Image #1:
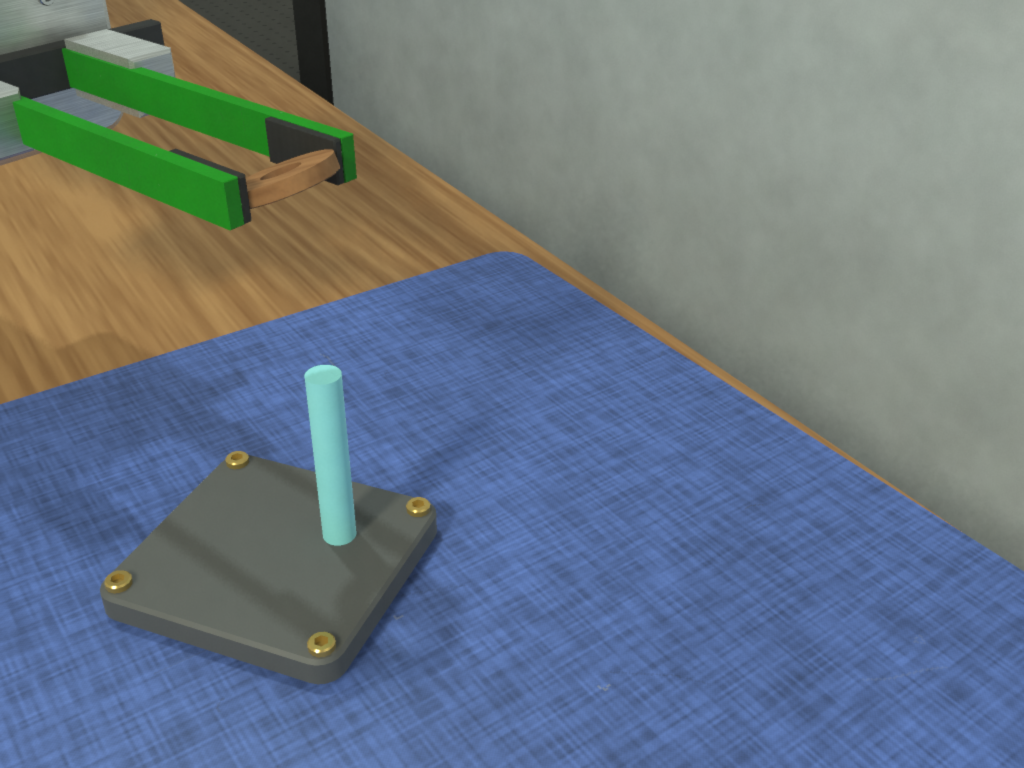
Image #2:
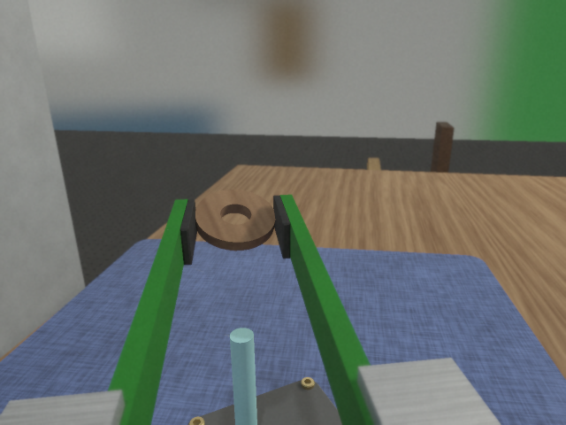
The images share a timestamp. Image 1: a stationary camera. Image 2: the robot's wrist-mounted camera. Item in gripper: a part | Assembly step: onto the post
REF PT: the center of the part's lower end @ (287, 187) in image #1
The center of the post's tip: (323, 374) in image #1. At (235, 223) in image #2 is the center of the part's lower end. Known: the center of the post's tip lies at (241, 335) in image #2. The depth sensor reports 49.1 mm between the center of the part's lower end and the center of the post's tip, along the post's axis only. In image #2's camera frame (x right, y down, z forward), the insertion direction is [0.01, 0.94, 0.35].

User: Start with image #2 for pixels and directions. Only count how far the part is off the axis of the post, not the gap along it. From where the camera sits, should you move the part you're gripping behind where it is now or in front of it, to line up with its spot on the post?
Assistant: Behind
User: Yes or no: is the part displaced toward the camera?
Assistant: Yes
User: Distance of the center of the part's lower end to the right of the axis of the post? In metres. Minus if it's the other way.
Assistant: -0.0002
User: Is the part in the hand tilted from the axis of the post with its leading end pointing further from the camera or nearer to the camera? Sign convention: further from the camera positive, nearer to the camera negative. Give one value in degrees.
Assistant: +21
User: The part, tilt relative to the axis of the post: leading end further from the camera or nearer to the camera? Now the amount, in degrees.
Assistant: Further, 21°
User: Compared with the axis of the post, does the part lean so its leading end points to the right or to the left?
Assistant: Left
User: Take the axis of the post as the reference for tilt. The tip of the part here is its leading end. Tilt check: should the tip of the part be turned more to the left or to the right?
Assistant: right
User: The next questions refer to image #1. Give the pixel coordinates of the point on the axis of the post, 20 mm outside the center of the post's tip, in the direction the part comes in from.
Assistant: (315, 305)
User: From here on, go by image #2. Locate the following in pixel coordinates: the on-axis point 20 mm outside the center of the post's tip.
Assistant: (239, 290)
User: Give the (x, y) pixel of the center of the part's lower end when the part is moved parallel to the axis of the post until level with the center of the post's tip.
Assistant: (241, 345)
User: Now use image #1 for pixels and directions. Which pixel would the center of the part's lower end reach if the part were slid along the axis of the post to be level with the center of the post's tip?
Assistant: (307, 366)
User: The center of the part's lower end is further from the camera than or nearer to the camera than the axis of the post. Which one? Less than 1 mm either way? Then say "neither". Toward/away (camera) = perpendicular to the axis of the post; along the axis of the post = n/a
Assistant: Further
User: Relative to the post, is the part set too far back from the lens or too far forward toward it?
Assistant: Too far back from the lens, 4.7 mm.
